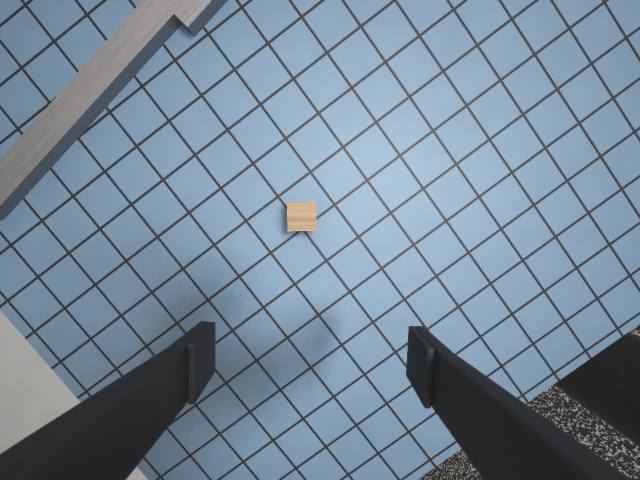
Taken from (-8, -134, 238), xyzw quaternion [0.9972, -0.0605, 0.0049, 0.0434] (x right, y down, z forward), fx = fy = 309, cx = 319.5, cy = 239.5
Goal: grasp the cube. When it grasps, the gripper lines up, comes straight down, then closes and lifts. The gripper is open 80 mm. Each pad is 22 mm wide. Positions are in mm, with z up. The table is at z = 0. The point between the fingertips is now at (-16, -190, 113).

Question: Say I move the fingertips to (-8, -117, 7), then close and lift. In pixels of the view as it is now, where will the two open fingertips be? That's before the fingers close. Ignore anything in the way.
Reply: (258, 188) and (367, 191)

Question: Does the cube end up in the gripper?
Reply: No

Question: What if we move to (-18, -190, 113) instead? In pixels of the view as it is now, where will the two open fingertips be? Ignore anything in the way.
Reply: (211, 346) and (402, 350)

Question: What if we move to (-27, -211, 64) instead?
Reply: (229, 347) and (367, 349)

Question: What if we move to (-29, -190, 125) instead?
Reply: (171, 364) and (382, 368)

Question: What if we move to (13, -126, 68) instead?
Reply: (278, 190) and (425, 194)

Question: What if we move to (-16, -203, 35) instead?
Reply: (255, 315) and (374, 318)

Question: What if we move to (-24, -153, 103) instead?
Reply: (192, 258) and (374, 263)

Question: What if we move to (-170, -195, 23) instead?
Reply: (40, 325) and (155, 327)

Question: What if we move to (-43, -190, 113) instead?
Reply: (151, 354) and (343, 358)
